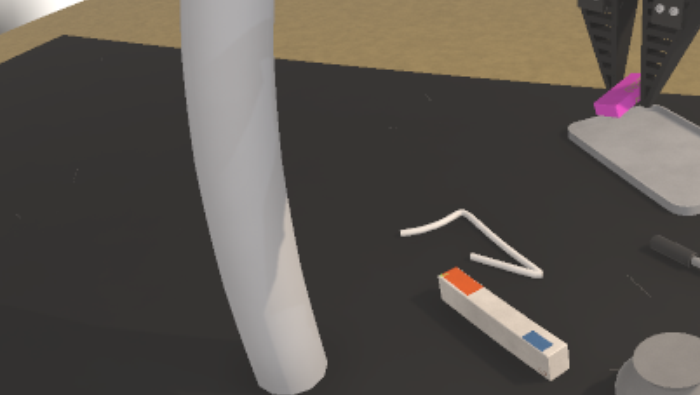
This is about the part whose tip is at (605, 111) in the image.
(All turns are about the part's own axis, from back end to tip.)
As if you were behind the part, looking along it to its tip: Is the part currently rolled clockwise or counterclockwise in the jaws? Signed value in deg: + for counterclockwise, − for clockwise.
-9.7
